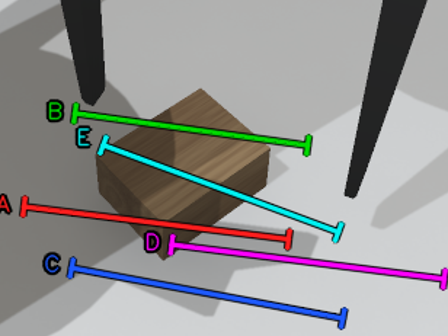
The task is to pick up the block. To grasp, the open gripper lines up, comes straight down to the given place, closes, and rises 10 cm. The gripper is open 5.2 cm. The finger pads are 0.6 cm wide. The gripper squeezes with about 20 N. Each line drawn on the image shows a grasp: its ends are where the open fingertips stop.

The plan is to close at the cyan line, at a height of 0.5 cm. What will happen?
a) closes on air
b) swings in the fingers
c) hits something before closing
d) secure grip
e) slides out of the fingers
d
